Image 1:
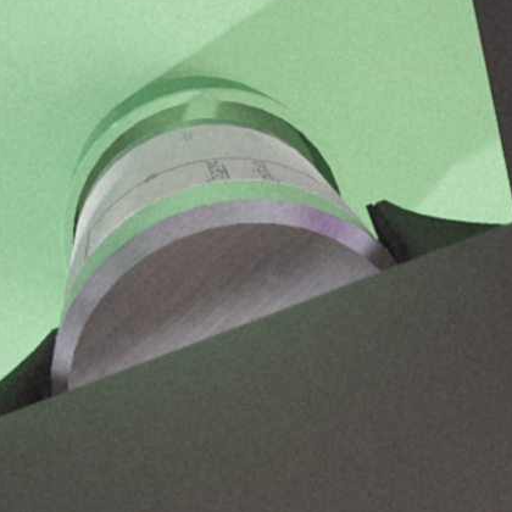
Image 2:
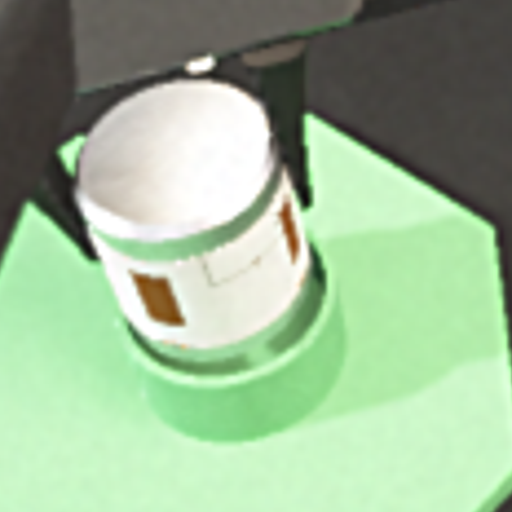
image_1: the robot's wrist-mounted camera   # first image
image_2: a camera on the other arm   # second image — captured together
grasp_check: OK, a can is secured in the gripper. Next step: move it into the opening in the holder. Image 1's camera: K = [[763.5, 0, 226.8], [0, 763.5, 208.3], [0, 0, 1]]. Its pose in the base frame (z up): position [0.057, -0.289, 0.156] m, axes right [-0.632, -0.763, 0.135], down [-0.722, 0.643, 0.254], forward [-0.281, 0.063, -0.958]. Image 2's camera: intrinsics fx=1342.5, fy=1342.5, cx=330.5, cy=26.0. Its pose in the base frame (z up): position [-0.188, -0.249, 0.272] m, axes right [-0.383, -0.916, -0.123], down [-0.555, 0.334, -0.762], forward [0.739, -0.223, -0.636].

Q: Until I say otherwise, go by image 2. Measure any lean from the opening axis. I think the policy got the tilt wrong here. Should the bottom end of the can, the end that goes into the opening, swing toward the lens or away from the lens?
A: toward
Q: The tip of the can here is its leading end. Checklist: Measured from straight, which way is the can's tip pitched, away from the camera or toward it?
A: The tip is pitched 2° away from the camera.
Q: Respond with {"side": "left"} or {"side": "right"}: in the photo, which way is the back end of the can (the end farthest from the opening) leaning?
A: {"side": "left"}
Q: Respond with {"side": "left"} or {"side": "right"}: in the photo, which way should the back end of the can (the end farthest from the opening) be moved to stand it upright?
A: {"side": "right"}
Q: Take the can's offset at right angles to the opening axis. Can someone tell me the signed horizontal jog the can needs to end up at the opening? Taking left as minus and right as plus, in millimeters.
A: +1.0 mm
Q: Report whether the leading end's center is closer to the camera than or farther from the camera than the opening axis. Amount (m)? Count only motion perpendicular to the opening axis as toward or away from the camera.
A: 0.0005 m farther
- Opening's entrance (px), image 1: [212, 237]
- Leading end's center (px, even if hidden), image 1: [207, 242]
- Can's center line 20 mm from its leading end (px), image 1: [220, 290]
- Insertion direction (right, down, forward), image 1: [-0.14, -0.25, 0.96]
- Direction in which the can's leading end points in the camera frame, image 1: [-0.12, -0.31, 0.94]
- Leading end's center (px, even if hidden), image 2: [219, 284]
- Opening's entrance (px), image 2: [225, 291]
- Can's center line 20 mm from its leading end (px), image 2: [200, 230]
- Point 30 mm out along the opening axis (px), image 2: [201, 203]
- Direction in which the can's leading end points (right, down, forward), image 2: [0.15, 0.72, 0.67]
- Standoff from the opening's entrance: 0.0024 m
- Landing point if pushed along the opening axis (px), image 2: [221, 290]
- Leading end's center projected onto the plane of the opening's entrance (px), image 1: [205, 238]
